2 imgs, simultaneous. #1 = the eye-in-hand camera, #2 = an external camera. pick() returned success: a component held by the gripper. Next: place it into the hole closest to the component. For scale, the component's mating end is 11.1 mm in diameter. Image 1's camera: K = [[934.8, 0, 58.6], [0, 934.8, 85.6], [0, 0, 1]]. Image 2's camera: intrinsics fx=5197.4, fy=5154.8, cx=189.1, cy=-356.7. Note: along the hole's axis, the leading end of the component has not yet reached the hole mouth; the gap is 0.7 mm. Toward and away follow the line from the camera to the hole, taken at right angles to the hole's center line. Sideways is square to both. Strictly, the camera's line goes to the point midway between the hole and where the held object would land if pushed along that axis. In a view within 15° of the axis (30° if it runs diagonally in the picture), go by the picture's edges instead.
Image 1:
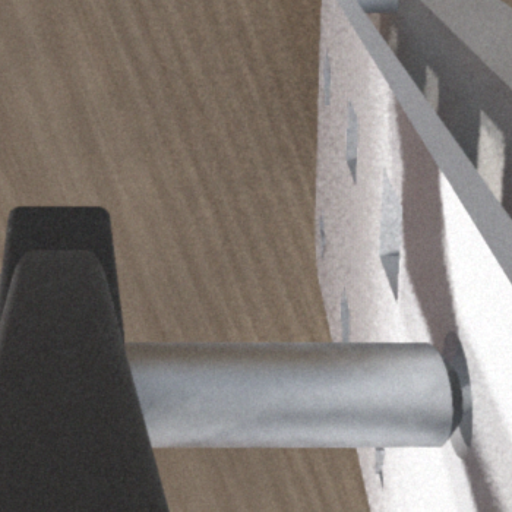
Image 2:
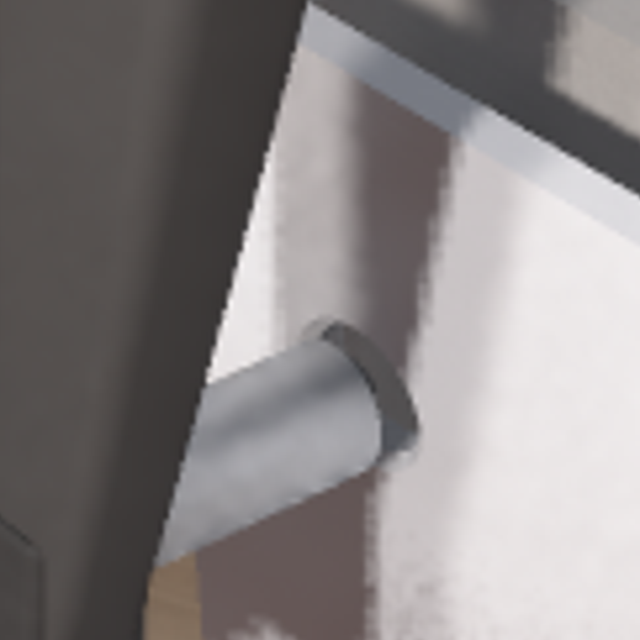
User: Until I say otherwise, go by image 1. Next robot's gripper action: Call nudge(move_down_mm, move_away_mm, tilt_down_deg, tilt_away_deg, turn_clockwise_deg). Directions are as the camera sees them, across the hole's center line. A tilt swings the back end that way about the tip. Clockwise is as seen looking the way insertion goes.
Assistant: nudge(-0.1, 0.1, -2, 9, 0)
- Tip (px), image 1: (449, 394)
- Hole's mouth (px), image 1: (455, 393)
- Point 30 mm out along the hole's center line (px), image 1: (182, 382)
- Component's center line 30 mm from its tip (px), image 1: (178, 394)
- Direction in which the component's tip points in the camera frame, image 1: [1.00, 0.00, 0.00]
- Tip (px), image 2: (352, 397)
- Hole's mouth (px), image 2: (359, 394)
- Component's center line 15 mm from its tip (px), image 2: (203, 465)
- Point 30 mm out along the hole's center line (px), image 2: (70, 591)
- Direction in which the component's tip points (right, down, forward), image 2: [0.77, -0.26, 0.58]
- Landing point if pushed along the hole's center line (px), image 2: (359, 393)
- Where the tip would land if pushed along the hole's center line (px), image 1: (456, 394)
